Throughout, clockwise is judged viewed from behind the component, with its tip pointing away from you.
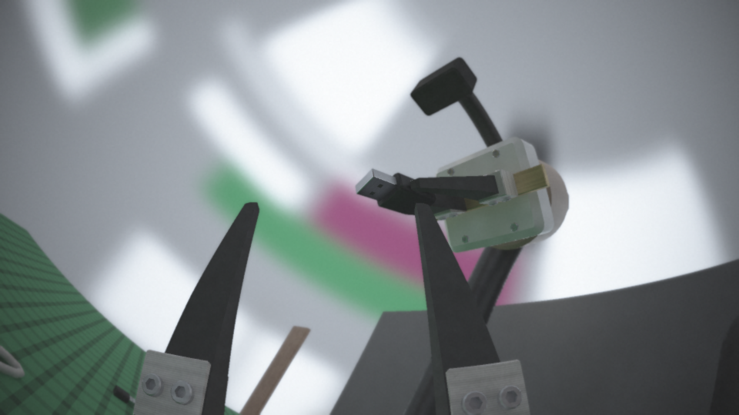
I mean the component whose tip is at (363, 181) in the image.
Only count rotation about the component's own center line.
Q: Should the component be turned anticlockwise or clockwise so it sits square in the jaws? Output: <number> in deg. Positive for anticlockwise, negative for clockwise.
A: 17
